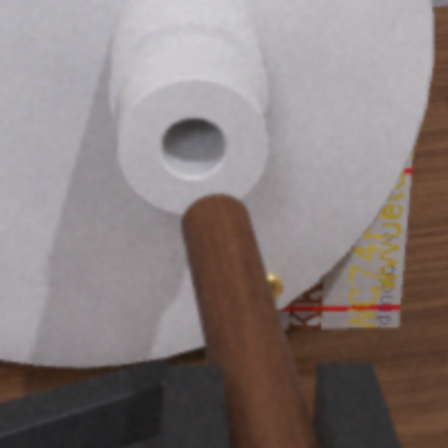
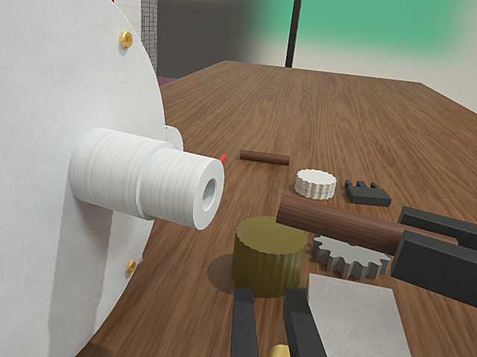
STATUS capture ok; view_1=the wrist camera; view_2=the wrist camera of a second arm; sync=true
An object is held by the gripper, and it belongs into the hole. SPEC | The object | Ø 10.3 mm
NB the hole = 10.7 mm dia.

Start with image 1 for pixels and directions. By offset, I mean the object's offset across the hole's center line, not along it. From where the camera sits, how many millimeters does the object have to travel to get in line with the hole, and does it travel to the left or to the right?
2 mm, to the left

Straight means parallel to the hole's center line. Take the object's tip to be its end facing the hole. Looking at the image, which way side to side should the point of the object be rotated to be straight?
Right

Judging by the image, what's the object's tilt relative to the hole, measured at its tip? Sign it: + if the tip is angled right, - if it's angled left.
-5°

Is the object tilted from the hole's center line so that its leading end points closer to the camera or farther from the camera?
Closer

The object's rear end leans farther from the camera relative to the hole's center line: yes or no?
Yes

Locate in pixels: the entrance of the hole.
[193, 148]

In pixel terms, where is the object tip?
[215, 222]

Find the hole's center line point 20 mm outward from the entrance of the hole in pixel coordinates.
[198, 211]

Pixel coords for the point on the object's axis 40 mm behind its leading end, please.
[266, 425]

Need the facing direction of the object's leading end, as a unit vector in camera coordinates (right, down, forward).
[-0.10, -0.43, 0.90]

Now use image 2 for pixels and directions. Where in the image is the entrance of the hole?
[209, 194]

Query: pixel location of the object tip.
[279, 207]

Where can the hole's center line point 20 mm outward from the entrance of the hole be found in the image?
[264, 208]

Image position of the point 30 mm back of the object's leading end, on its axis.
[373, 233]

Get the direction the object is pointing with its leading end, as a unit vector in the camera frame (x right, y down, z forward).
[-0.95, -0.25, 0.20]

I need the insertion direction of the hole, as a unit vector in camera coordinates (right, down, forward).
[-0.92, -0.22, 0.31]

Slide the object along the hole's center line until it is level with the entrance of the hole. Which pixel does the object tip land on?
[212, 190]

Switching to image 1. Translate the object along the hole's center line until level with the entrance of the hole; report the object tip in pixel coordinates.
[206, 144]

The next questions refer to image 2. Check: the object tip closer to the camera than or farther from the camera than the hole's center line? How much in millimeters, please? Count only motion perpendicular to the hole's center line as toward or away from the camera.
Farther, 2 mm

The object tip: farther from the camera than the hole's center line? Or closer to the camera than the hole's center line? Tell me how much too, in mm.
Farther, 2 mm
